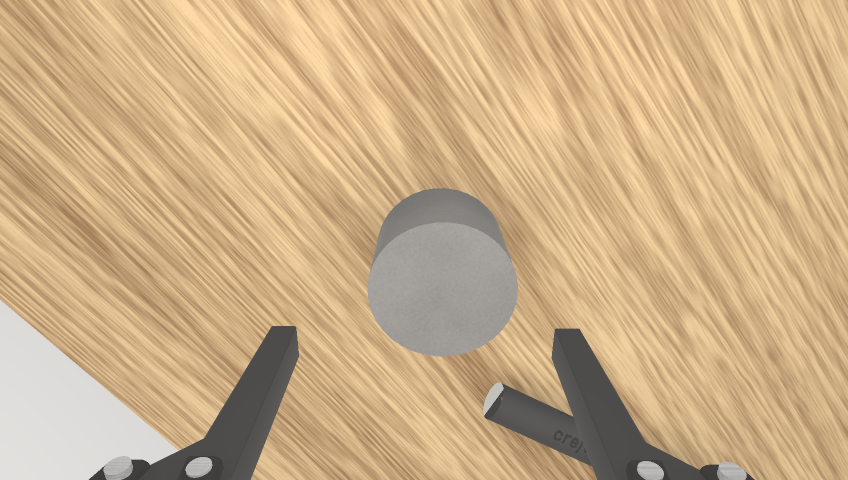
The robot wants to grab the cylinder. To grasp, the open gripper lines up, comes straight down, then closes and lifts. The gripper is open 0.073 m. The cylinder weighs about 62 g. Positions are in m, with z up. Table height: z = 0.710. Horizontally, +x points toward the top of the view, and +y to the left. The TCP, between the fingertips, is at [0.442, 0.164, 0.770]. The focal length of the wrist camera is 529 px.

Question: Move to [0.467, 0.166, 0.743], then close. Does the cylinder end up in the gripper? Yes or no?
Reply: No

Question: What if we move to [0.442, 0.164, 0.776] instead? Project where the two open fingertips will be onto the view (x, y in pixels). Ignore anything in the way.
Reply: [293, 353] and [557, 355]

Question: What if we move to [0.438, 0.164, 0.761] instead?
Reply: [305, 336] and [545, 338]

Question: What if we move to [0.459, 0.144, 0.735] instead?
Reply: [376, 241] and [594, 242]
